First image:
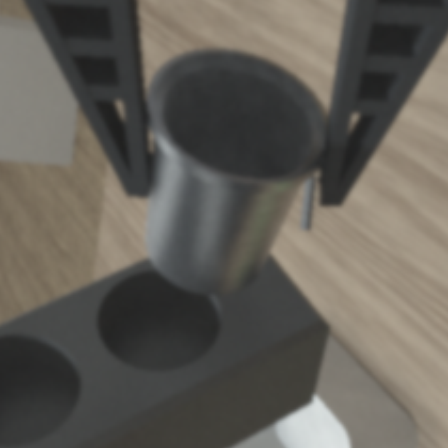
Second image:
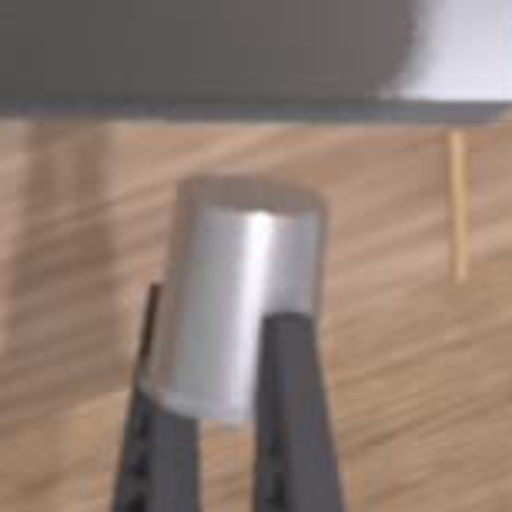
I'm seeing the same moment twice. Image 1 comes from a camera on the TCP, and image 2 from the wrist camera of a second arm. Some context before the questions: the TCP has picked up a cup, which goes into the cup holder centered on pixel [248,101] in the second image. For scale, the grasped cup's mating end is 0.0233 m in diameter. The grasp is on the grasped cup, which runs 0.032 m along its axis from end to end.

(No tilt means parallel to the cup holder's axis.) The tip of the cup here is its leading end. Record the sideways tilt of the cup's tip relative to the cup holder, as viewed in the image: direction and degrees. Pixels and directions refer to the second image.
Right, 6°
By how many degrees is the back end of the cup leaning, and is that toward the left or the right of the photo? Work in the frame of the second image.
6°, toward the left.
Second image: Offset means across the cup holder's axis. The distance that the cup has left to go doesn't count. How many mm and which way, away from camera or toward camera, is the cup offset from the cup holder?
11.8 mm away from the camera.
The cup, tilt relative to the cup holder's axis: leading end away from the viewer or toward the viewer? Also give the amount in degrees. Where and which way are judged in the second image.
toward, 9 deg
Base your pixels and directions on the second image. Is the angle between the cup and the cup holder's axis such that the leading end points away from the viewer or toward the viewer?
toward
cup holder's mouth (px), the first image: [159, 318]
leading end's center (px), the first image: [205, 246]
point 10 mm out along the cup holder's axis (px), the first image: [156, 287]
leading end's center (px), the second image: [253, 193]
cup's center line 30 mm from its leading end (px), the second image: [232, 374]
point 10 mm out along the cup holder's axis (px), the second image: [247, 173]
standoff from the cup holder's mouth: 14.0 mm
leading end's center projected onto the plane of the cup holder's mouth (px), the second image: [254, 100]
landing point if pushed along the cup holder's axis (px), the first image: [206, 291]
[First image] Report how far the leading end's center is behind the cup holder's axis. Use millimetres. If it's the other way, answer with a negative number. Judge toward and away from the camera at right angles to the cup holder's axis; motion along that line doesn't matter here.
6.5
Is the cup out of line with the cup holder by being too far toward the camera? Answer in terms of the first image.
No
